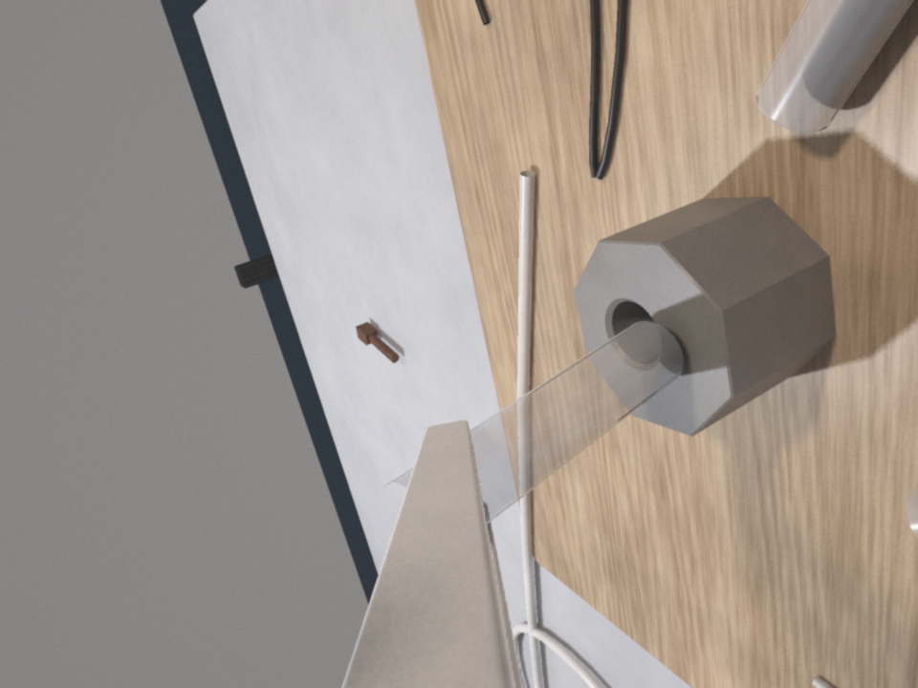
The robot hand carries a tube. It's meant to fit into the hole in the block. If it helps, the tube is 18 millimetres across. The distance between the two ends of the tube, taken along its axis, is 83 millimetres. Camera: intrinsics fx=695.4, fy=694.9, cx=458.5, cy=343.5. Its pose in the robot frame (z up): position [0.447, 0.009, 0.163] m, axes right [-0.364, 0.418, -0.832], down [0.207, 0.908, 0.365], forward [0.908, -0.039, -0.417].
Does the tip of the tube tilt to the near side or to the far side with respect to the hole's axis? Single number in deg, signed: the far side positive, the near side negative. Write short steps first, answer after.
If it were straight, the tube would be seen about 51° from end-on
It's seen about 43° from end-on
Its tail end leans 51 - 43 = 8° to the near side, so its tip points to the far side
Final answer: +8

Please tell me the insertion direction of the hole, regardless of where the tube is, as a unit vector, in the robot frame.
[0.00, 0.00, -1.00]

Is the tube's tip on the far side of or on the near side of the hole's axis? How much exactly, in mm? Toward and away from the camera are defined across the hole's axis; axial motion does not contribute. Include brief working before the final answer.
Tip at [655, 351], hole at [632, 334]
Gap along the axis ≈ 3.4 mm
Pushed straight in, it lands at [664, 346]
Its miss has a component of 22.4 px to the near side
Scale that way ≈ 2.37 px/mm
Offset = 22.4 / 2.37 = 9.5 mm
Final answer: near side, 9.5 mm

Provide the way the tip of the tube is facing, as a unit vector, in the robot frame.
[0.15, -0.08, -0.98]
